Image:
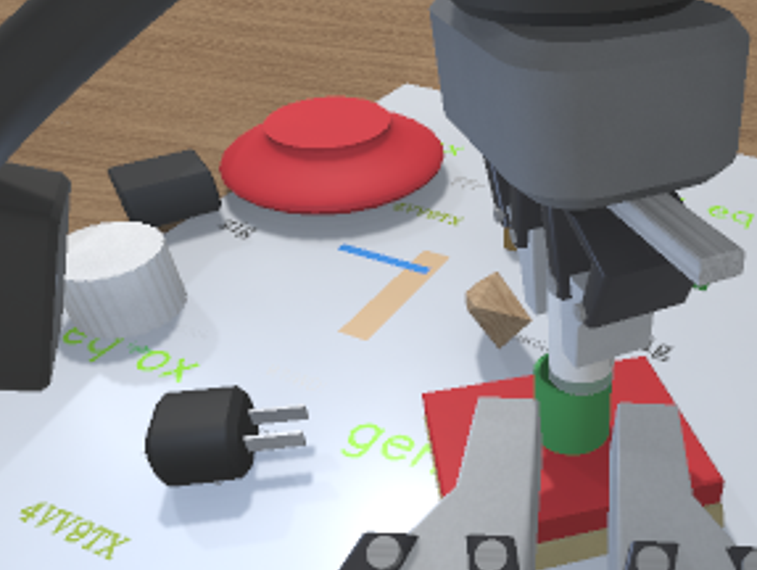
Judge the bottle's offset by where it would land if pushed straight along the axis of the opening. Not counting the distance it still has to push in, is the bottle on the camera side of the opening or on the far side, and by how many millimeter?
On the camera side, 6 mm.

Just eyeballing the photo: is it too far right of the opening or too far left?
It's too far right.
